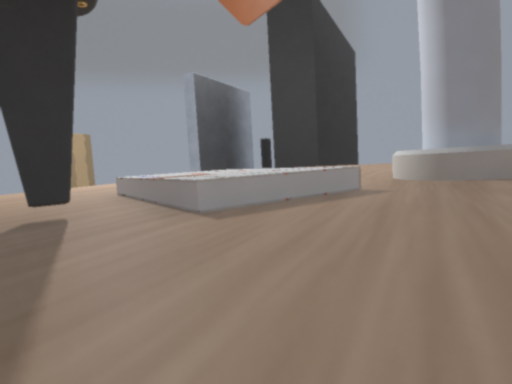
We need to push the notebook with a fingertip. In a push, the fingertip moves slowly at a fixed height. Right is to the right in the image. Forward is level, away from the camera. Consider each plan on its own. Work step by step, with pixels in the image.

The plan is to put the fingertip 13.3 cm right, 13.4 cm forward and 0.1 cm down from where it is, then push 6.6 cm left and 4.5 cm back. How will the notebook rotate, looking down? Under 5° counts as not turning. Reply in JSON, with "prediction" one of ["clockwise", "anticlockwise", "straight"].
Center of mass: [218, 182]
Path: [318, 174] to [232, 182]
Looking along the push, its line passes 0.1 cm right of the center of mass.
That leaves almost no lever to turn it.
Answer: {"prediction": "straight"}

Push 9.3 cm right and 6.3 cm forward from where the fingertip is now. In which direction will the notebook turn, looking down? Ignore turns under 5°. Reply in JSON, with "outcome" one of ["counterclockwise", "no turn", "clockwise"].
Center of mass: [218, 182]
Path: [49, 204] to [273, 181]
Looking along the push, its line passes 3.6 cm right of the center of mass.
Pushing on the right turns it counterclockwise.
Answer: {"outcome": "counterclockwise"}

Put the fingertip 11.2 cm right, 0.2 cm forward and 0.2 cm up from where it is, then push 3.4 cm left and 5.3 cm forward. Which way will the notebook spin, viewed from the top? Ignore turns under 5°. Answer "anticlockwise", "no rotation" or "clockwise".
Center of mass: [218, 182]
Path: [330, 183] to [249, 180]
Looking along the push, its line passes 0.2 cm right of the center of mass.
That leaves almost no lever to turn it.
Answer: no rotation
